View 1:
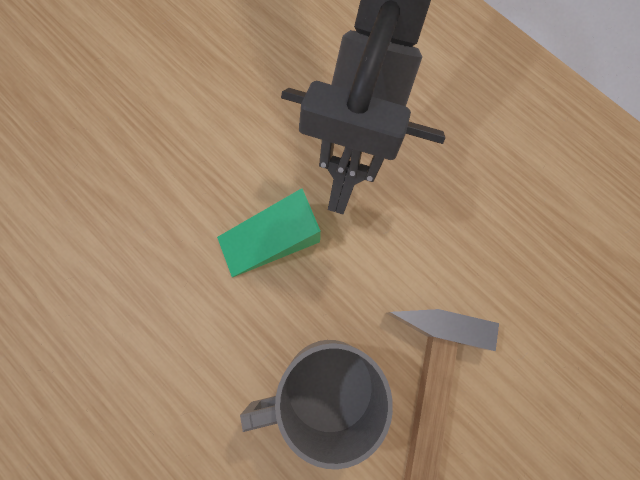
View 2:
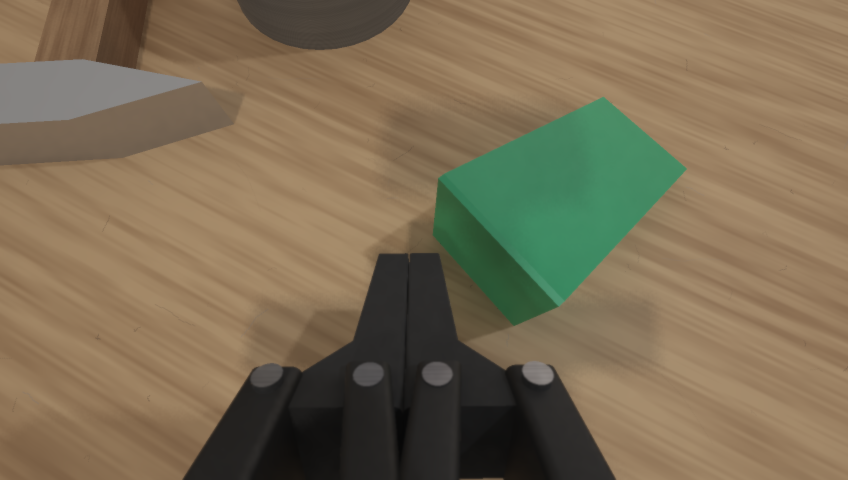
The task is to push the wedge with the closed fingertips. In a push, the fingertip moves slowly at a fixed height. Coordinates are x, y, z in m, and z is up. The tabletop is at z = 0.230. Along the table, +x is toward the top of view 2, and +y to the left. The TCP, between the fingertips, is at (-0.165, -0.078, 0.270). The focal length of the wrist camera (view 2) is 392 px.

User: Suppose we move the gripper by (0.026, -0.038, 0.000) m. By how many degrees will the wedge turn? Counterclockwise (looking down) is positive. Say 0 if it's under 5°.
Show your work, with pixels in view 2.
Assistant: The push goes from (409, 284) to (547, 191).
In view 2, it goes mostly right.
The center of mass is at (549, 208). Projected to the push's height, it's at (576, 174).
The push's line passes through the center of mass.
Pushing right, through the center of mass, slides it with almost no turn.
Answer: 0

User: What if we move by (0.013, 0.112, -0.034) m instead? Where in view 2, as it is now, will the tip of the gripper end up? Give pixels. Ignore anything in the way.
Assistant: (86, 267)

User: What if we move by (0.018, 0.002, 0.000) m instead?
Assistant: (403, 218)
